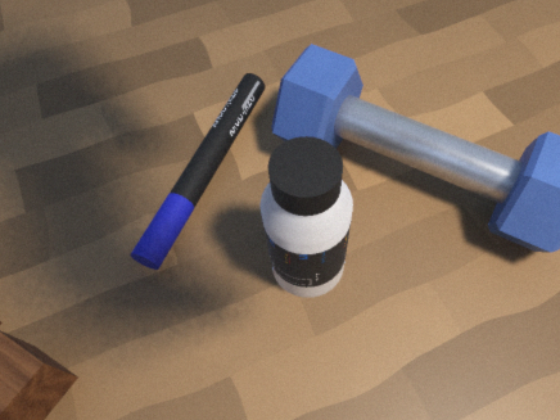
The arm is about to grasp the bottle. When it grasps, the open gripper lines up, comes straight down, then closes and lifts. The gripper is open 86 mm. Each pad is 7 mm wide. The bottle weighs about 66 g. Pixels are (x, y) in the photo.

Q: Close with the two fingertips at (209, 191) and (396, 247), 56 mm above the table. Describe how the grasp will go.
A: It's held firmly, and lifts cleanly.
